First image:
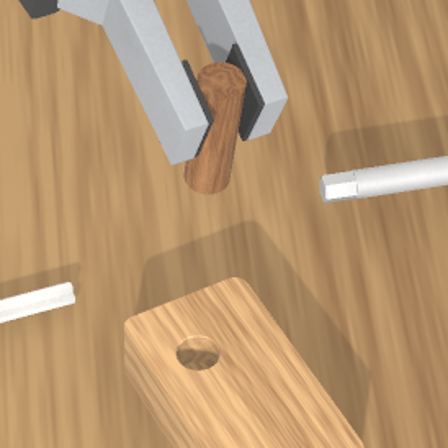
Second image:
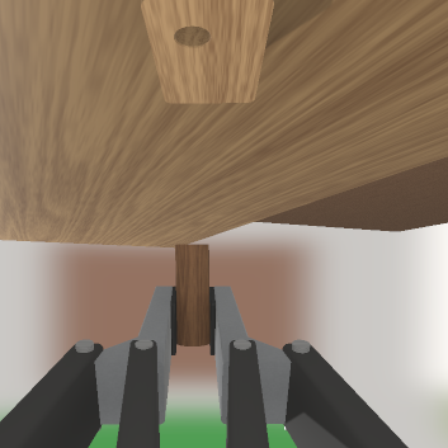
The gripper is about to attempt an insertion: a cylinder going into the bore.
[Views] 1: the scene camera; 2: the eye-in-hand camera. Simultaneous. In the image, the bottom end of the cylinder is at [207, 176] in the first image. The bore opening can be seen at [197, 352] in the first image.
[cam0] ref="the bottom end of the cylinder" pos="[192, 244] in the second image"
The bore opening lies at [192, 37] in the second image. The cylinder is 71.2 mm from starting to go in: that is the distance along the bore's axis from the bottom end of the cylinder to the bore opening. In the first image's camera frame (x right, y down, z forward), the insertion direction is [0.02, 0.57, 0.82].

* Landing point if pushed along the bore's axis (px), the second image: [192, 37]
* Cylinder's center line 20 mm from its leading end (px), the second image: [192, 301]

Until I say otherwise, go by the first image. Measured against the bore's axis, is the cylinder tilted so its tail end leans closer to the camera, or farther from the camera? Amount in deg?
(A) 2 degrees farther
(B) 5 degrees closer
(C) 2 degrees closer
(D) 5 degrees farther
B

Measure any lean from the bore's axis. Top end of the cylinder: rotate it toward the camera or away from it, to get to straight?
Away
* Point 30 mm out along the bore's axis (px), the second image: [192, 125]
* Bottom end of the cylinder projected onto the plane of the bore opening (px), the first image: [197, 352]
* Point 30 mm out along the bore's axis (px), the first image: [201, 283]
